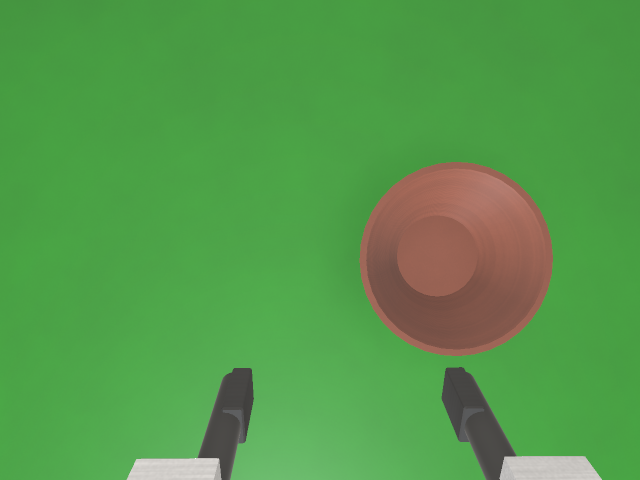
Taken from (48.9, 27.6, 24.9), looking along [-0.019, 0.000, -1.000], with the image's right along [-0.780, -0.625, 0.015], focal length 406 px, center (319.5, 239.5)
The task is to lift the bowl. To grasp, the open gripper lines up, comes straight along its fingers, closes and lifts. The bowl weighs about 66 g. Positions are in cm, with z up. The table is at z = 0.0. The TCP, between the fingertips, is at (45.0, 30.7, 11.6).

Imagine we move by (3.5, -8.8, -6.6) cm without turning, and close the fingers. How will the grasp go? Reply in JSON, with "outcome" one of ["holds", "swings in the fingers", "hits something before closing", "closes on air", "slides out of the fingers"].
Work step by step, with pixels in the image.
Open fingertips: (328, 151) and (456, 152)
Their height above the table: 5.0 cm
Way in: clear.
Between the pads: nothing. They close 3.0 cm to the side of it.
Answer: {"outcome": "closes on air"}

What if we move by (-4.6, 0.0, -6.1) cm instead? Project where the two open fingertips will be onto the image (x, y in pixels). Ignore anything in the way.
(346, 397) and (476, 396)

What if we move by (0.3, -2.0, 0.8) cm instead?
(281, 336) and (482, 336)
